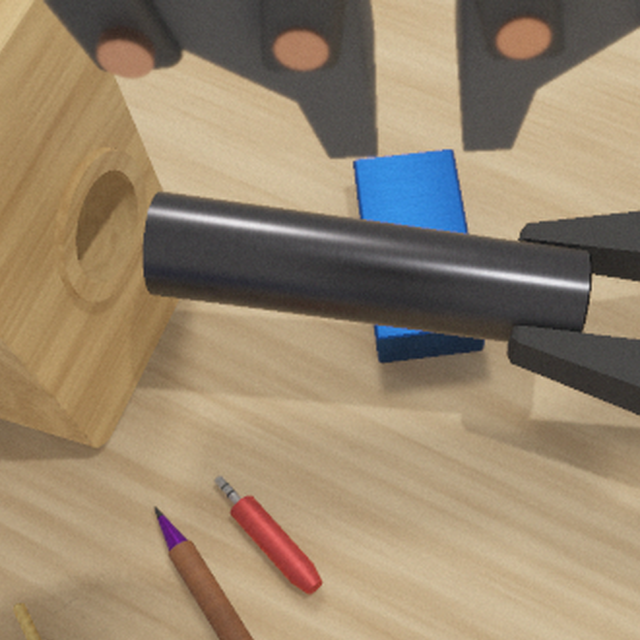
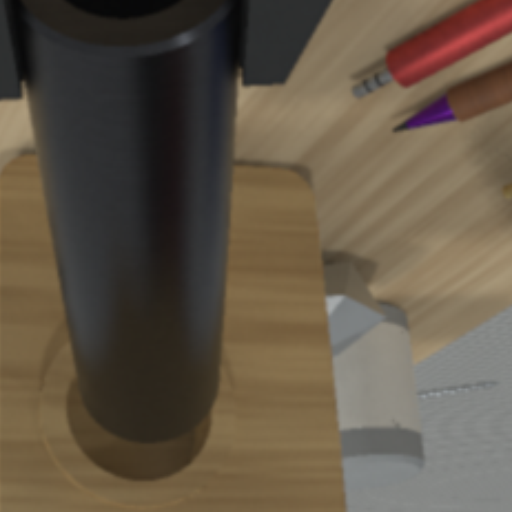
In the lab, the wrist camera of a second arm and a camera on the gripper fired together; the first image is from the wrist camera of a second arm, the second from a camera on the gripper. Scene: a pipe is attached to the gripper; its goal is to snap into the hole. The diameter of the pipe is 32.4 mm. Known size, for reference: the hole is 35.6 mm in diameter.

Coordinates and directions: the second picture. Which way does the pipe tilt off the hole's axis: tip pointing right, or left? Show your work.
Tip at (149, 377)
50 mm back along its center line: (142, 271)
If it were straight, that would be at (199, 295)
The difference has a component of 55.3 px left
At about 5.1 px/mm, that's 55.3 / 5.1 = 10.8 mm
Its back end leans asin(10.8 / 50) = 12° that way, so its tip points right
=> right

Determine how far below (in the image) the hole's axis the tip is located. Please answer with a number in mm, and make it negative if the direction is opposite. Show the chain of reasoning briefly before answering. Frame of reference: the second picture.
Tip at (149, 377), hole at (139, 409)
Gap along the axis ≈ 15.6 mm
Pushed straight in, it lands at (136, 398)
Its miss has a component of 11.3 px up in the image
Scale that way ≈ 3.96 px/mm
Offset = 11.3 / 3.96 = 2.9 mm
=> -2.9

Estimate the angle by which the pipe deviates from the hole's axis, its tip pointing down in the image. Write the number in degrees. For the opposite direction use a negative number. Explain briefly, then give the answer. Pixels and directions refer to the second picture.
Tip at (149, 377)
50 mm back along its center line: (142, 271)
If it were straight, that would be at (199, 295)
The difference has a component of 23.1 px up in the image
At about 4.77 px/mm, that's 23.1 / 4.77 = 4.8 mm
Its back end leans asin(4.8 / 50) = 6° that way, so its tip points down in the image
=> 6
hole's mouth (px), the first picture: (108, 227)
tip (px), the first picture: (157, 243)
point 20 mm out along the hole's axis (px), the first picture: (166, 243)
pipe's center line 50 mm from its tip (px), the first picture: (315, 265)
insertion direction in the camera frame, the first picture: [-0.95, -0.28, 0.13]
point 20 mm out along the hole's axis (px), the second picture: (156, 383)
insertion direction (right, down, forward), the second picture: [-0.19, 0.43, 0.88]
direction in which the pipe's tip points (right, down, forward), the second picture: [0.03, 0.52, 0.85]
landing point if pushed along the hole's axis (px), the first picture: (112, 231)
